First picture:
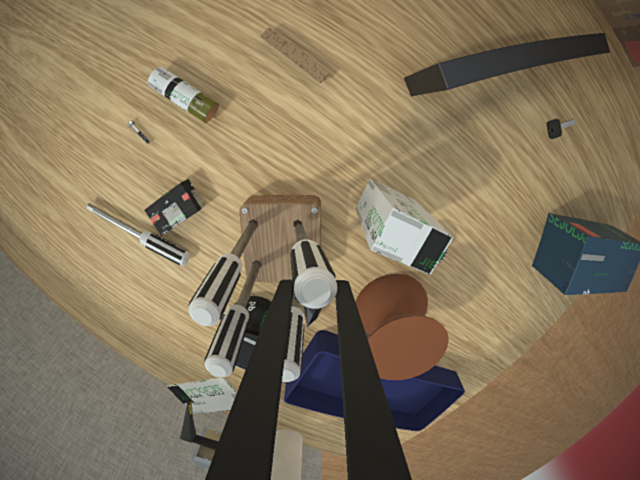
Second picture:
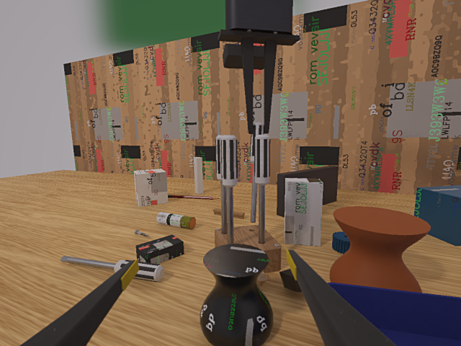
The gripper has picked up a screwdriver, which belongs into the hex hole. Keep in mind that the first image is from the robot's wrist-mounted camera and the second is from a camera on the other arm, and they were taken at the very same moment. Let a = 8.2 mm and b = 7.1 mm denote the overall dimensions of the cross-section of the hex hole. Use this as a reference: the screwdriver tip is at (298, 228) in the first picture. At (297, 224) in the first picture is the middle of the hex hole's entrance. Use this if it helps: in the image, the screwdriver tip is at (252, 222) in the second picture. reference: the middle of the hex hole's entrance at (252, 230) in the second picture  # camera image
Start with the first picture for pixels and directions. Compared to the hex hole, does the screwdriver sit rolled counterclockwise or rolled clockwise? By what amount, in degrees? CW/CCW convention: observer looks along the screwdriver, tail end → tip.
Hard to tell from this view: probably between 7.0° clockwise and 22.0° counterclockwise. I'd look again from closer, or from another side.
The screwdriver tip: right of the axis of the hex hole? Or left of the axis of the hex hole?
right
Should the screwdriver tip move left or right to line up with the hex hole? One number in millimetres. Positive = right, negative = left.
-1.3
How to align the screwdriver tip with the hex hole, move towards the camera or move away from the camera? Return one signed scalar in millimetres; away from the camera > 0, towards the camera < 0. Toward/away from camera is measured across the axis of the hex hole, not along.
1.0
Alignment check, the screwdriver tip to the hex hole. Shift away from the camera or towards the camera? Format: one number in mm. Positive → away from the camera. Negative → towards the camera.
1.0
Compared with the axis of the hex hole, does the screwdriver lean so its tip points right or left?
left
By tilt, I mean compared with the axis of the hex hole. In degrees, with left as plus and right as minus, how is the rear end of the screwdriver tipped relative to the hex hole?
-4.3°
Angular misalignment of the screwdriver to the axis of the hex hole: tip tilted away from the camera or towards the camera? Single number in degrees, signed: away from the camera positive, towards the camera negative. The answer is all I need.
12.1
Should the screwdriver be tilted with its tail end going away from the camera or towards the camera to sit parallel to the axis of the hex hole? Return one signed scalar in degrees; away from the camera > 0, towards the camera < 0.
12.1
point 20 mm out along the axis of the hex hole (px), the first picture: (296, 233)
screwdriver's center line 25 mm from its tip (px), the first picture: (300, 233)
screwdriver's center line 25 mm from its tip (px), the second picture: (253, 204)
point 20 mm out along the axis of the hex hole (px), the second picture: (252, 216)
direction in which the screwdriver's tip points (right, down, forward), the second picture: [-0.06, 1.00, -0.06]
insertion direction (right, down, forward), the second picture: [0.01, 0.99, 0.16]
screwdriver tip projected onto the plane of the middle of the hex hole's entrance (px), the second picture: (252, 229)
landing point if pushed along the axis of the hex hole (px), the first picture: (299, 223)
